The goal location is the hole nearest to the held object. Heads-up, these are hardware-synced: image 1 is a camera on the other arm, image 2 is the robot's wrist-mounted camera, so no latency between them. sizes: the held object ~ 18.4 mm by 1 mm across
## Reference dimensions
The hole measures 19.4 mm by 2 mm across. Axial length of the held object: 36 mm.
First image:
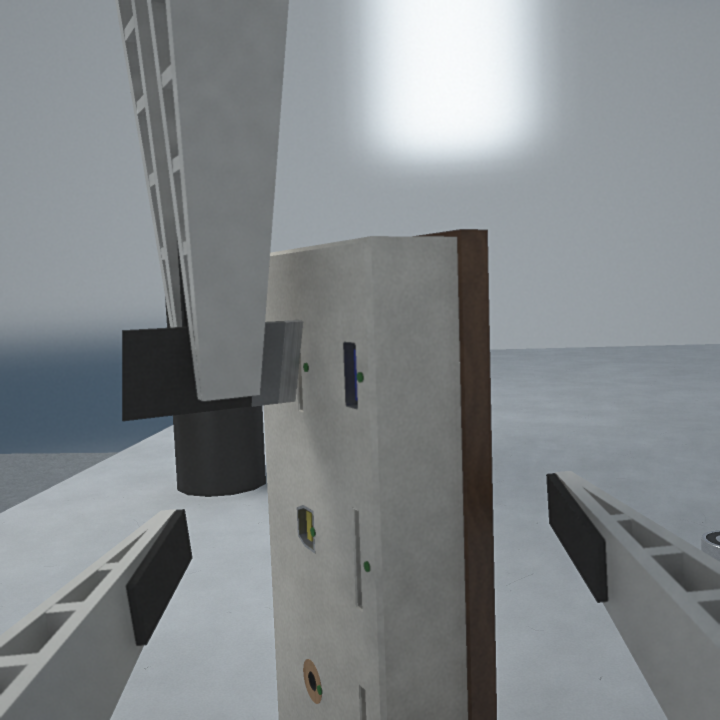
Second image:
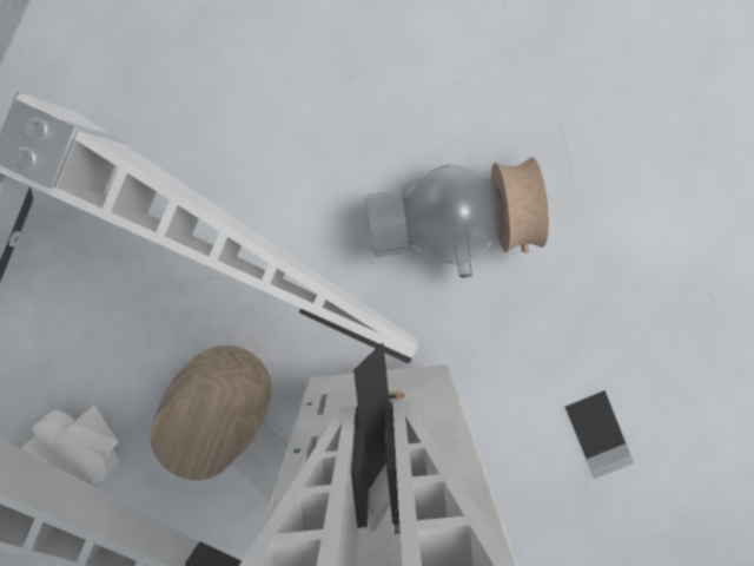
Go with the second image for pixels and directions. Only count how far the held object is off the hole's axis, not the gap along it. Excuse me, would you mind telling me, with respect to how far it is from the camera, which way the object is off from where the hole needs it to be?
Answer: Too near the camera

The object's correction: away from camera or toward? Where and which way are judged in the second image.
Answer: Away from the camera.

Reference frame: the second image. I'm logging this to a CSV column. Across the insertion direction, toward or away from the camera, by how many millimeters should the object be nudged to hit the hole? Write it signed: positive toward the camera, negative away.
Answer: -1.1

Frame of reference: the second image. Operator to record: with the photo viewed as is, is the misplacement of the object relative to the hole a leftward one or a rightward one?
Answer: Leftward

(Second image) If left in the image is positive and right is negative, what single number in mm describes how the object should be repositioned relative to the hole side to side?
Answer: -2.5 mm

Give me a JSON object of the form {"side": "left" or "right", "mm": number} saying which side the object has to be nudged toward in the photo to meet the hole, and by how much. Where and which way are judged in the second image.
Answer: {"side": "right", "mm": 2.5}

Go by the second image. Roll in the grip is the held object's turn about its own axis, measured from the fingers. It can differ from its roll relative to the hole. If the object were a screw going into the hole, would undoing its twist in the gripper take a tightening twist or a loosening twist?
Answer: It would take a loosening twist of 18 degrees.

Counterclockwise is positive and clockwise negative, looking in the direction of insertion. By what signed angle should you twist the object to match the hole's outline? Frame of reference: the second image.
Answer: +18°

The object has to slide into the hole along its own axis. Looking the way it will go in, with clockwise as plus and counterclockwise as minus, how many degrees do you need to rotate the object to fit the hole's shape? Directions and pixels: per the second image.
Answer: -18°

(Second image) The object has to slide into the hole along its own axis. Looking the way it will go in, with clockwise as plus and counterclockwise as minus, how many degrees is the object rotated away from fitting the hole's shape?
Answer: +18°
